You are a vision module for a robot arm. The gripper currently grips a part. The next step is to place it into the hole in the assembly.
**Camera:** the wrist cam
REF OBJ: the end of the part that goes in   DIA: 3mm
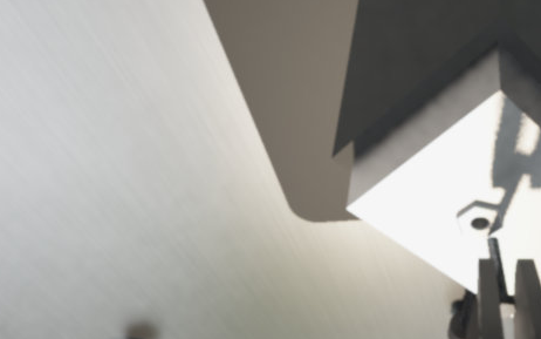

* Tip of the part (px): (492, 240)
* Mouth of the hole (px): (480, 223)
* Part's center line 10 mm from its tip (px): (498, 274)
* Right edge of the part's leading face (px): (499, 239)
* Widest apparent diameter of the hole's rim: 18 px
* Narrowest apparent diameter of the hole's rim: 13 px
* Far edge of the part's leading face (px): (492, 245)
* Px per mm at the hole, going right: 4.7
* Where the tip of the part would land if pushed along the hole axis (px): (492, 237)

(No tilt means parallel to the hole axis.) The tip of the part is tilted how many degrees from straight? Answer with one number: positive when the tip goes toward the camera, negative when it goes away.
-3.1°

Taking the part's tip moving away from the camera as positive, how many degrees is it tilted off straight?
3.1°

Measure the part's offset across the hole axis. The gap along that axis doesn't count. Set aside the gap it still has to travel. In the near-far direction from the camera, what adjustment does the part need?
Move it nearer the camera.

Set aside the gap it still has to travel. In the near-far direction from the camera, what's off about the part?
It's too far from the camera.

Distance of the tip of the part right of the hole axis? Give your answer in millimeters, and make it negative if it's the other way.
+2.5

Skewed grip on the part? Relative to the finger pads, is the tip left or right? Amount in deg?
5.2° left

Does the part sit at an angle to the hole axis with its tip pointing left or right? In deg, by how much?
5.3° left

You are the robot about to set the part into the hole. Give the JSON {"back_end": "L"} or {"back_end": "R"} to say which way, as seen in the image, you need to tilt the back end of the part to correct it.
{"back_end": "L"}
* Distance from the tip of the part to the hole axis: 5.2 mm
